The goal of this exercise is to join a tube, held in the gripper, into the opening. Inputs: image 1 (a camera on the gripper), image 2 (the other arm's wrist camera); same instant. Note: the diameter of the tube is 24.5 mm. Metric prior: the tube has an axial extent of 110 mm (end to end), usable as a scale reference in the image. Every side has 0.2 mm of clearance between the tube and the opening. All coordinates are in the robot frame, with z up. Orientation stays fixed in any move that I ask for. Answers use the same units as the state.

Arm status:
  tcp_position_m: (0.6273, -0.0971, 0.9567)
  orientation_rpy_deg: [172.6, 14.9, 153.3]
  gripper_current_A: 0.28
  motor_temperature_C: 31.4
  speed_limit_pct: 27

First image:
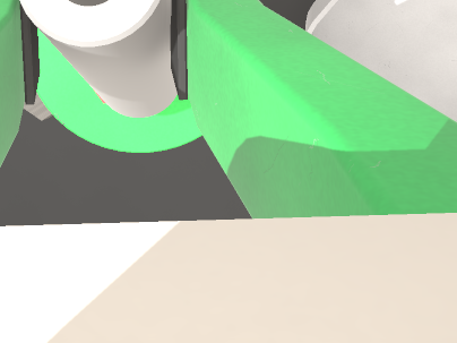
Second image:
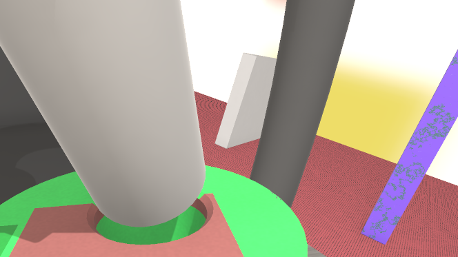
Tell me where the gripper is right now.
(0.6273, -0.0971, 0.9567)
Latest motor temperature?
31.4 C
